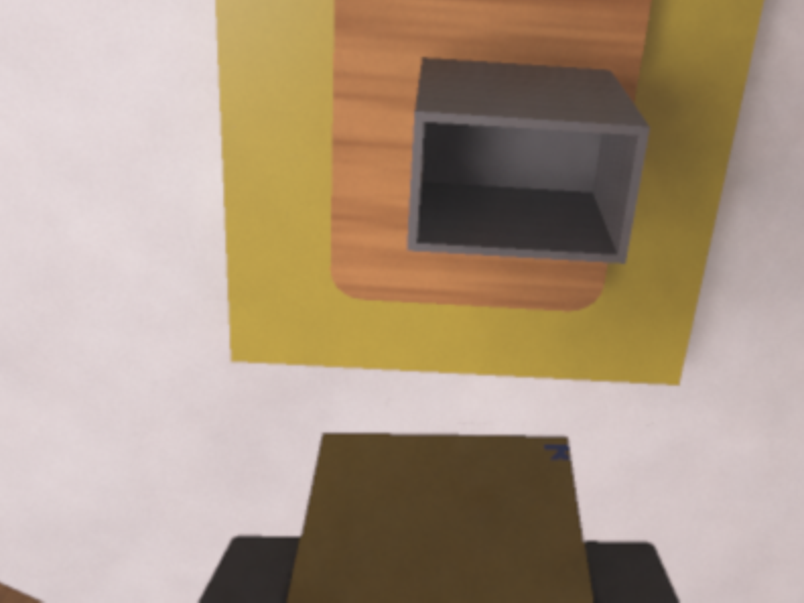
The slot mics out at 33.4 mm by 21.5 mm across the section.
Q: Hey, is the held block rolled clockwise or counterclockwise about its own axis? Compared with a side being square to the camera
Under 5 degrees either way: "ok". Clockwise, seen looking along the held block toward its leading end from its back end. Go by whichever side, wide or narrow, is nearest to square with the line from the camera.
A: ok
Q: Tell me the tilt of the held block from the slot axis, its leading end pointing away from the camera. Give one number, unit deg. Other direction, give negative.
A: -6.1
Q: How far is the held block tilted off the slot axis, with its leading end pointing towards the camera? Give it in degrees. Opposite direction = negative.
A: +6.1
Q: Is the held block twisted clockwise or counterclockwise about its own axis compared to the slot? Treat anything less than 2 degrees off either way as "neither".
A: counterclockwise
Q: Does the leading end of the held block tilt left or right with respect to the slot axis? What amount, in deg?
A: 1.4 degrees right
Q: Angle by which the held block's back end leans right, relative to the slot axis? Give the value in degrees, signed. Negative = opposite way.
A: -1.4
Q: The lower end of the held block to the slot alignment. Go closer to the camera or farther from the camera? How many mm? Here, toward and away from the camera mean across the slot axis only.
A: 28 mm closer
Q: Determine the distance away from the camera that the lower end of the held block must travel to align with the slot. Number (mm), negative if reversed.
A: -28
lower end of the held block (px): x=445, y=480
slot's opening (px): x=524, y=190
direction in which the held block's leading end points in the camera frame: [0.01, -0.45, 0.89]
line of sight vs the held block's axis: 53.1 degrees
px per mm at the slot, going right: 6.3
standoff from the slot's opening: 30 mm
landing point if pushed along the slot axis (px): x=446, y=341
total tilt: 6.3 degrees
